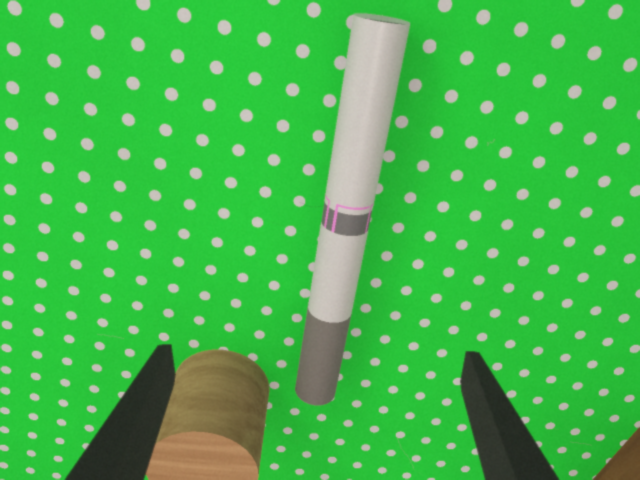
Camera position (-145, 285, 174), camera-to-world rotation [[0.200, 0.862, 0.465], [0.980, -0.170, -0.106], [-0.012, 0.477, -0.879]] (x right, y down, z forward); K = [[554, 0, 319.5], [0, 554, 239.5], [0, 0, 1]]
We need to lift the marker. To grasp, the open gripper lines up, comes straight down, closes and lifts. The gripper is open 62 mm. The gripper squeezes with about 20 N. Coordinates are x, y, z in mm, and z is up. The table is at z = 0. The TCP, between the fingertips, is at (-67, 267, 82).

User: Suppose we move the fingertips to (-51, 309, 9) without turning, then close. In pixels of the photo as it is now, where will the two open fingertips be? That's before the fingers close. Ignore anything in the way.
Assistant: (359, 234) and (544, 238)

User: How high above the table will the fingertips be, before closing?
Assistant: 9 mm

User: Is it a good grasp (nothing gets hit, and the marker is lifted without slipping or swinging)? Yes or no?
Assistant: No

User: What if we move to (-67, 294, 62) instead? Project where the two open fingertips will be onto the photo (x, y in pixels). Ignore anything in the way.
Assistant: (299, 288) and (556, 294)
